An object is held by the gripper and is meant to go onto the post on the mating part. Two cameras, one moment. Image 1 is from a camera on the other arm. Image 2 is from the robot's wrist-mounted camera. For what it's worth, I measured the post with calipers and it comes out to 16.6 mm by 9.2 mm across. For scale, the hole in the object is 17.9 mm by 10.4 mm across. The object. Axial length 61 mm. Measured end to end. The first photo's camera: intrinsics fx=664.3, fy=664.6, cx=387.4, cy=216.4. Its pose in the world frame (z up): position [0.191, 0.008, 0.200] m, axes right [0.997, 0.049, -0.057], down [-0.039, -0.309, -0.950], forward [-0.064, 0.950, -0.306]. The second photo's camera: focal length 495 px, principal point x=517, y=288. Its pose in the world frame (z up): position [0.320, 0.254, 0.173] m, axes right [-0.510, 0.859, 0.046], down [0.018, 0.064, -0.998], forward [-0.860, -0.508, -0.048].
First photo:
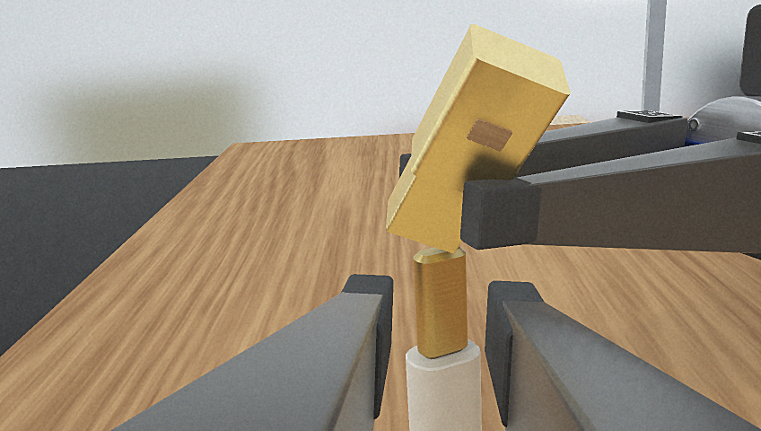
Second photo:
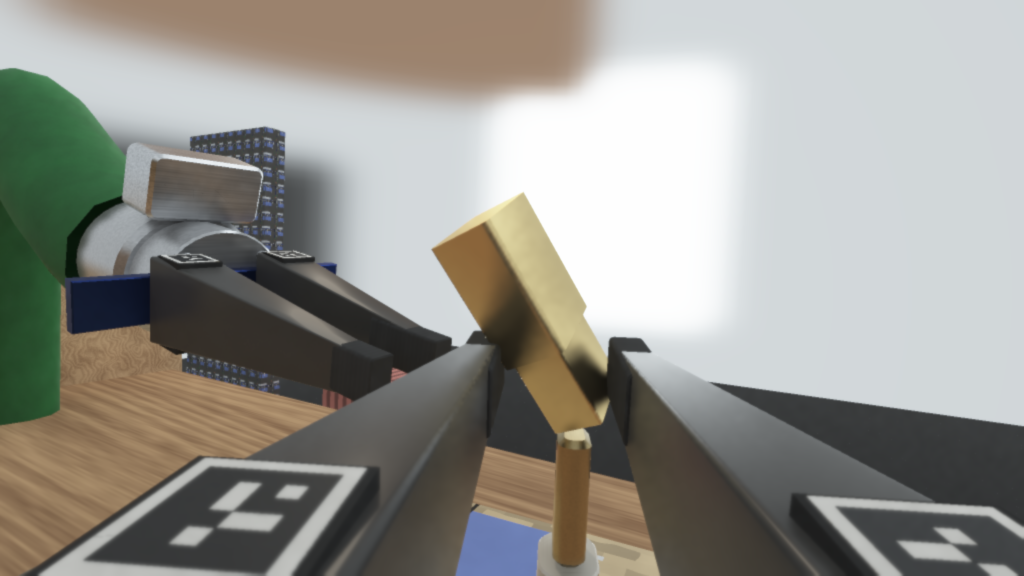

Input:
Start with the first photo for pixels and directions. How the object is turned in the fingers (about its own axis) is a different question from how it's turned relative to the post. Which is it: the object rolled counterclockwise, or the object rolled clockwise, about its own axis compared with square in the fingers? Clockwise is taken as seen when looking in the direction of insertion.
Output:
clockwise
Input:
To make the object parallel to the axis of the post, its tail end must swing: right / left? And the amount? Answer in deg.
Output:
26° left
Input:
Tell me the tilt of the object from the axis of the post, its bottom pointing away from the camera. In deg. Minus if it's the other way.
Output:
+24
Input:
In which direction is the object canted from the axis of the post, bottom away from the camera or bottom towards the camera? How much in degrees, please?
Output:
24° away
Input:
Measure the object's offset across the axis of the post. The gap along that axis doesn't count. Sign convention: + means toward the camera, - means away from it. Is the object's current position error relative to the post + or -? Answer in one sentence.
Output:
The error is -.
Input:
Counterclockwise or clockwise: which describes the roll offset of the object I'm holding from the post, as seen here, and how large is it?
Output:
Clockwise, 24°.
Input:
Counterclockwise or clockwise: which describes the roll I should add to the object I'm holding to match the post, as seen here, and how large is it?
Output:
Counterclockwise, 24°.
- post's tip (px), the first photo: x=439, y=249
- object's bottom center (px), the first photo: x=420, y=226
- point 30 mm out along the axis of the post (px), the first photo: x=435, y=154
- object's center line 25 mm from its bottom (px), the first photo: x=456, y=166
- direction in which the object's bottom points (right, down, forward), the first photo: [-0.37, 0.69, 0.62]
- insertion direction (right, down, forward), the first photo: [0.06, 0.95, 0.31]
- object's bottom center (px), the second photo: x=587, y=403
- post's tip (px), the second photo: x=574, y=432
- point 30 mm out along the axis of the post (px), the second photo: x=579, y=326
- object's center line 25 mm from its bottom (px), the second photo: x=546, y=333
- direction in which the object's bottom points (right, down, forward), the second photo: [0.49, 0.84, 0.23]
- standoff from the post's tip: 7.2 mm
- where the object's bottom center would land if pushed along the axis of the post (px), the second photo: x=586, y=428
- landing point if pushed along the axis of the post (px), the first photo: x=421, y=248
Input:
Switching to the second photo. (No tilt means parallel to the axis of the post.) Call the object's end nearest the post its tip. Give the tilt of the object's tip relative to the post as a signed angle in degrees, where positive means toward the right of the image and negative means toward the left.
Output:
+30°
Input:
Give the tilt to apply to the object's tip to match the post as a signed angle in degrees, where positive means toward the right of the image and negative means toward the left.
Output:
-30°
